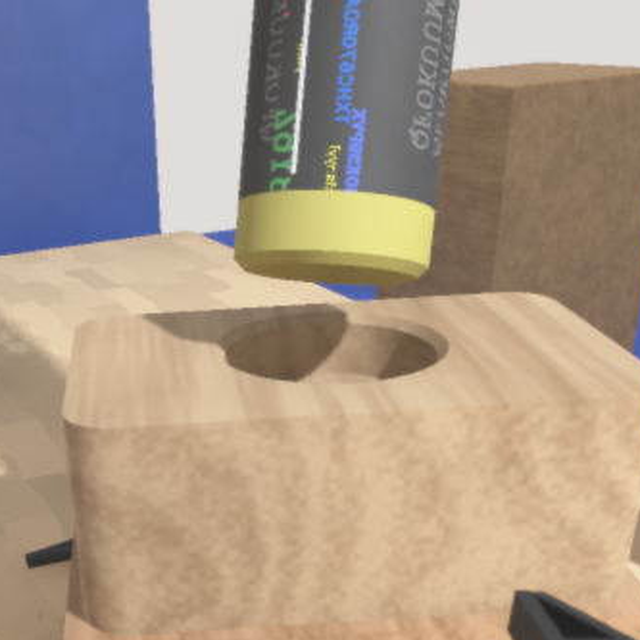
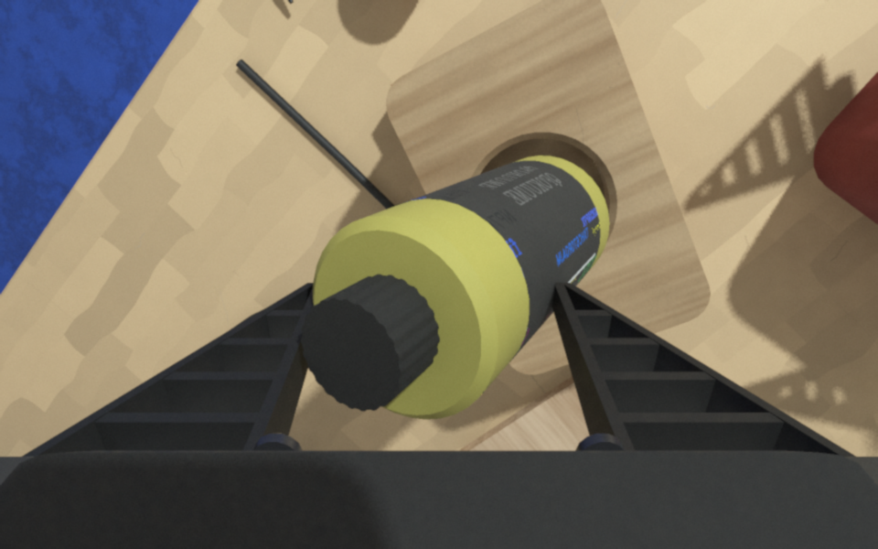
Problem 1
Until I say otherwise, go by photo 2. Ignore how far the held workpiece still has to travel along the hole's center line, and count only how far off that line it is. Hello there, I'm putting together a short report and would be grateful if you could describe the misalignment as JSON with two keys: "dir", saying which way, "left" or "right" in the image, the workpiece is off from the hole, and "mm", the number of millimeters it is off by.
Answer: {"dir": "right", "mm": 1.1}
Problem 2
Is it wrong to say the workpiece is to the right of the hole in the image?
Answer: No
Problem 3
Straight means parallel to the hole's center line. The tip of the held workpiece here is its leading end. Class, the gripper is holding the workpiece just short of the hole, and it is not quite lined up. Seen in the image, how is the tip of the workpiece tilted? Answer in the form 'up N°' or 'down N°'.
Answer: up 2°
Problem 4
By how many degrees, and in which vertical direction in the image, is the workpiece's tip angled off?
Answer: 2° up
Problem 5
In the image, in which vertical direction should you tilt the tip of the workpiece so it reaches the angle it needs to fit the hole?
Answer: Down
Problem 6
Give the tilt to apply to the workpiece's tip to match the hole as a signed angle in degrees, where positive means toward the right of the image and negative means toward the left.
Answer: -21°
